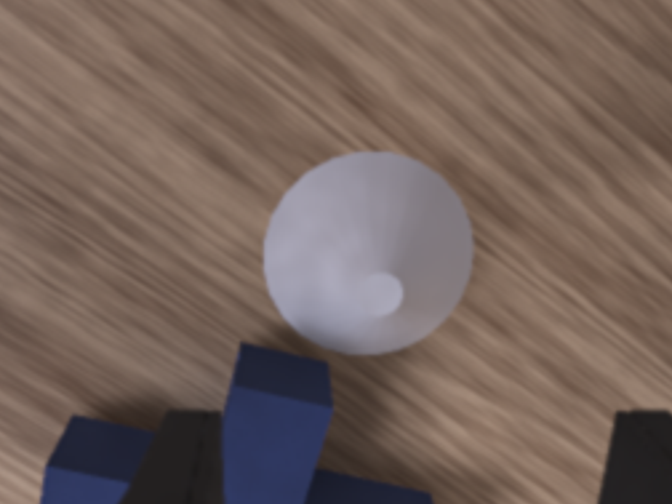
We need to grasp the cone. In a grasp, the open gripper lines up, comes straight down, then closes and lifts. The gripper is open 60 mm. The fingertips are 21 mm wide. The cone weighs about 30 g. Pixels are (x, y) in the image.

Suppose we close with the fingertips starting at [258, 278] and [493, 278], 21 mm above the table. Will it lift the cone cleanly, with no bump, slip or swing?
No.
